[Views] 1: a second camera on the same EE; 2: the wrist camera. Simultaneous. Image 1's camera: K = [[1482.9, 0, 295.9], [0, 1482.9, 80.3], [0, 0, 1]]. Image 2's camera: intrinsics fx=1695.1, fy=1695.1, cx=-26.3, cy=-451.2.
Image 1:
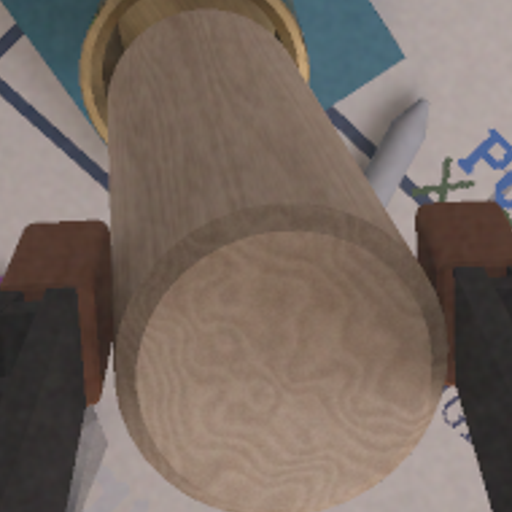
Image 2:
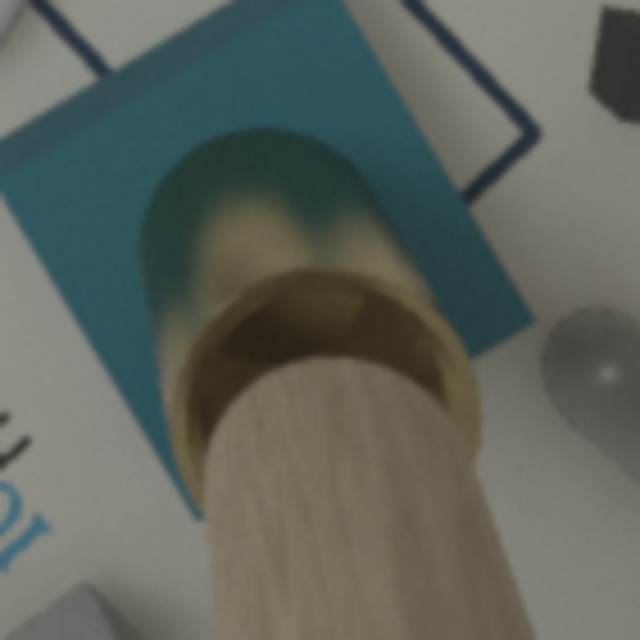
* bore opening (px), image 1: (194, 75)
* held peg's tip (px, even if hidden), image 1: (205, 103)
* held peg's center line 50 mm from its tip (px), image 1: (232, 193)
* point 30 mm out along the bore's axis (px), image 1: (192, 120)
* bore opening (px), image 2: (326, 422)
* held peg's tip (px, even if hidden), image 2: (337, 482)
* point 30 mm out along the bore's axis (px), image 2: (379, 565)
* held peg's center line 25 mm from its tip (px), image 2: (366, 618)
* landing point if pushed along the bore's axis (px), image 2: (312, 414)
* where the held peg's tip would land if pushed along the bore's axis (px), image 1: (205, 80)
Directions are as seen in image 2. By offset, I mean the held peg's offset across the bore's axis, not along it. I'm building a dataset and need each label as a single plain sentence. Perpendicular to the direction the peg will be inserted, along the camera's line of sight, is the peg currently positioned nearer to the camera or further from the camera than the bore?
It is positioned nearer to the camera.
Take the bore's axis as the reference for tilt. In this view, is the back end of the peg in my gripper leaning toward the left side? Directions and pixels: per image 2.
Yes
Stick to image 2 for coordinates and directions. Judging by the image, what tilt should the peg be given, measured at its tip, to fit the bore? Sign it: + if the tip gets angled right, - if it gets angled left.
-4.2°
